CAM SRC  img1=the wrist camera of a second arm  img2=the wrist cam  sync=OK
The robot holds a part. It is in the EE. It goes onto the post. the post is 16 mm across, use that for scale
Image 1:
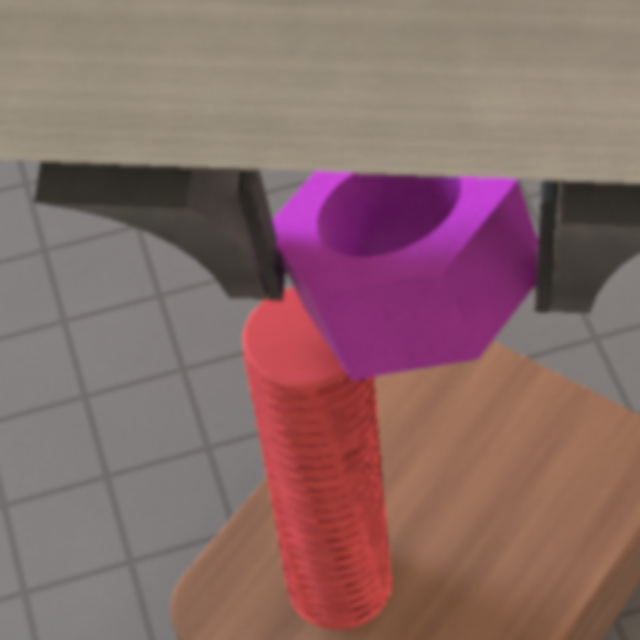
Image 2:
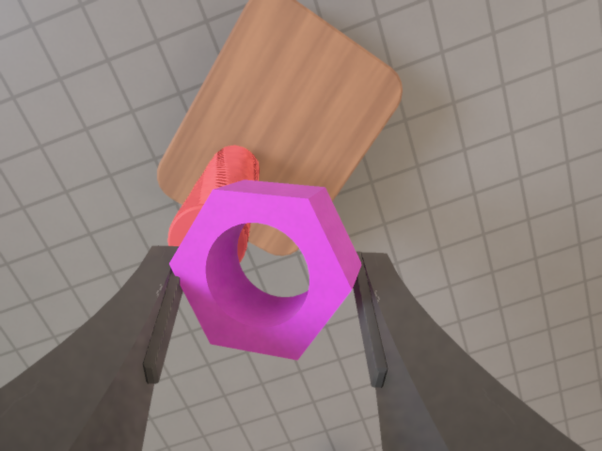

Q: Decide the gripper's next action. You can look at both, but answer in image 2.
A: Tilt the part's rear end 17.9° right and 5.0° farther from the camera, pivoting on its leading end. Shift the part 13.9 mm left and 3.6 mm farther from the camera. Then slide it straight on.
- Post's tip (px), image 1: (306, 333)
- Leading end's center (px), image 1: (425, 292)
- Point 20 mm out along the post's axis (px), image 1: (291, 220)
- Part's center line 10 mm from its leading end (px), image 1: (398, 228)
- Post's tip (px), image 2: (207, 243)
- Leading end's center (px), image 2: (280, 253)
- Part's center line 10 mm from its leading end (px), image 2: (263, 269)
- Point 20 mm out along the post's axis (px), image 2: (188, 293)
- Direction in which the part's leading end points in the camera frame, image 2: [0.25, -0.19, 0.95]
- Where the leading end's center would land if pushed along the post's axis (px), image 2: (280, 238)
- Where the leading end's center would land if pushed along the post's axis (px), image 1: (426, 328)
